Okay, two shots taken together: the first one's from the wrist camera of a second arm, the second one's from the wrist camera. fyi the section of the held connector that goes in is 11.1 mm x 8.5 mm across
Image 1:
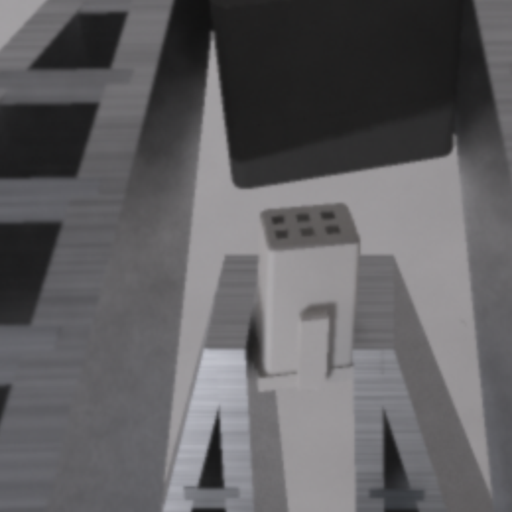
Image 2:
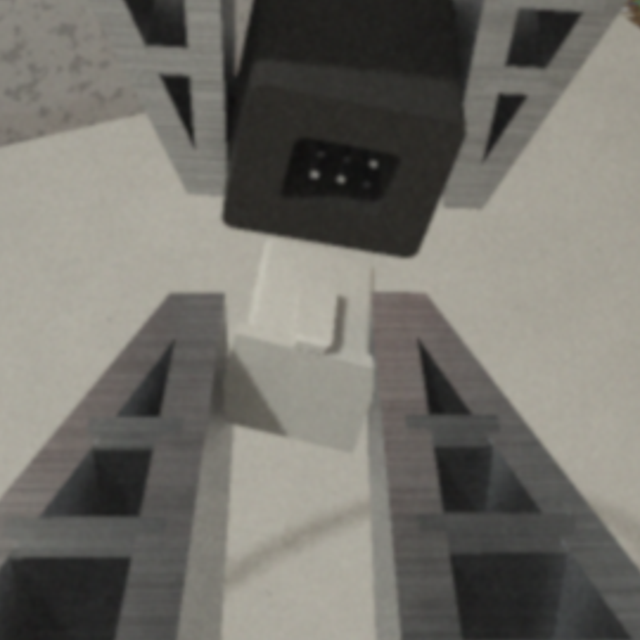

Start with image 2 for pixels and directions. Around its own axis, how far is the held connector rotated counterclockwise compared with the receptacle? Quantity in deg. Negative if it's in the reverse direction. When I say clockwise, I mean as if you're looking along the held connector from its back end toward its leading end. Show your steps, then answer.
Across its leading end, its midline runs from [257, 273] to [365, 301]
Matched to the receptacle, that would run from [257, 274] to [365, 300]
So it's rolled about 1° clockwise
So: -1
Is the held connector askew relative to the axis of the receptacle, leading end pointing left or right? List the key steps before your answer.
Leading end at [311, 287]
10 mm back along its center line: [304, 338]
If it were straight, that would be at [309, 364]
The difference has a component of 5.4 px left
At about 10.79 px/mm, that's 5.4 / 10.79 = 0.5 mm
Its back end leans asin(0.5 / 10) = 3° that way, so its leading end points right
So: Right
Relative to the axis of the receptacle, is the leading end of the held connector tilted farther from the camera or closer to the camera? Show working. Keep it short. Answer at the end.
Leading end at [311, 287]
10 mm back along its center line: [304, 338]
If it were straight, that would be at [309, 364]
The difference has a component of 22.1 px closer to the camera
At about 7.01 px/mm, that's 22.1 / 7.01 = 3.2 mm
Its back end leans asin(3.2 / 10) = 19° that way, so its leading end points farther from the camera
So: Farther
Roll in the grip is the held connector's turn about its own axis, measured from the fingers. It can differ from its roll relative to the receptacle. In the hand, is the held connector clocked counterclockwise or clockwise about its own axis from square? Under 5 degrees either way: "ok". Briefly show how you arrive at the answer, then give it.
Across its leading end, its midline runs from [257, 273] to [365, 301]
Square in the fingers, that would run from [255, 285] to [367, 288]
So it's rolled about 15° clockwise
So: Clockwise
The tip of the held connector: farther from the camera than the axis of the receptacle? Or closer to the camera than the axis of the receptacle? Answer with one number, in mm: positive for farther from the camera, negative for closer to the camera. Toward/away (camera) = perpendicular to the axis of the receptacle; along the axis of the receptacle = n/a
-2.1
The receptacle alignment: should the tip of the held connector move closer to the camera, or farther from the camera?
Farther
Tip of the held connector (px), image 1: [309, 224]
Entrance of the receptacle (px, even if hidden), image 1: [329, 101]
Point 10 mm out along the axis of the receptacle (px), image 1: [331, 162]
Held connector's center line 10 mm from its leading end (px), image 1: [306, 294]
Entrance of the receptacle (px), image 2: [339, 177]
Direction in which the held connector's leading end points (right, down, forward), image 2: [0.03, -0.52, 0.85]
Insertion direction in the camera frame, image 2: [-0.01, -0.77, 0.64]
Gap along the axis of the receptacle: 18.7 mm
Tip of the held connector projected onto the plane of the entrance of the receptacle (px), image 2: [314, 162]
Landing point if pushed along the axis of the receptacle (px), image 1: [303, 114]
